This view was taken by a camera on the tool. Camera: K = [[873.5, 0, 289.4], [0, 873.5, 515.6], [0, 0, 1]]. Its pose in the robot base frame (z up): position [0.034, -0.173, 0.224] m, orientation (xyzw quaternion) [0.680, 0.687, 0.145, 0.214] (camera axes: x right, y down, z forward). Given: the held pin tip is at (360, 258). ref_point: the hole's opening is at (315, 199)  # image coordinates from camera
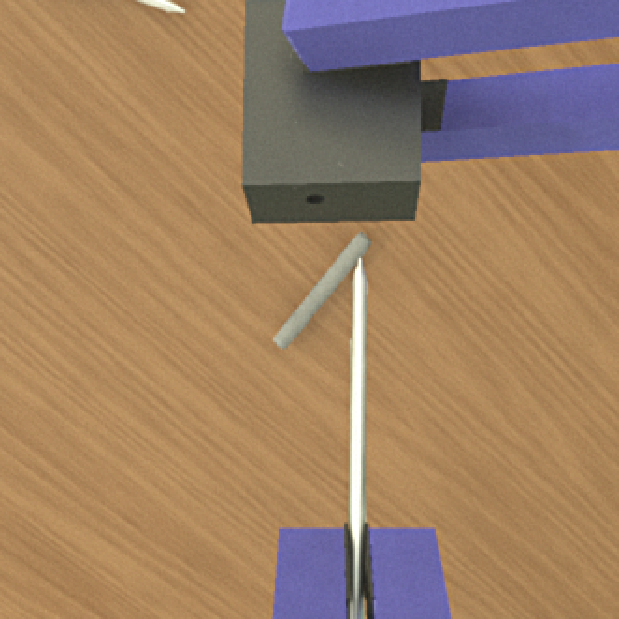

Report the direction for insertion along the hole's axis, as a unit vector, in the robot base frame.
[-0.82, -0.03, -0.57]
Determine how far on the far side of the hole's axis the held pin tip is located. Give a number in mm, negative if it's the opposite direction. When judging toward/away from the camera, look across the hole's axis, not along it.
-1.7
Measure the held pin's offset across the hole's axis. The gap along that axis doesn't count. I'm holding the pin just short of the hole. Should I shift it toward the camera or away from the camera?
I should shift it away from the camera.
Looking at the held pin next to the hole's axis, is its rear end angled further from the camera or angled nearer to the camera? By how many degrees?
Further, 1 deg
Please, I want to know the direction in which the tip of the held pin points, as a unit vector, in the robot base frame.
[-0.83, -0.02, -0.56]
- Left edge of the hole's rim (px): (305, 199)
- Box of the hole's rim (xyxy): [305, 195, 324, 203]
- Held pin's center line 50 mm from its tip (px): (356, 559)
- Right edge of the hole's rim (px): (324, 199)
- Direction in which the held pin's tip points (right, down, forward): [0.02, -1.00, 0.08]
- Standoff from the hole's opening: 11.0 mm
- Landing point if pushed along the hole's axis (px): (360, 194)
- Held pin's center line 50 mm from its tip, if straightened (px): (358, 559)
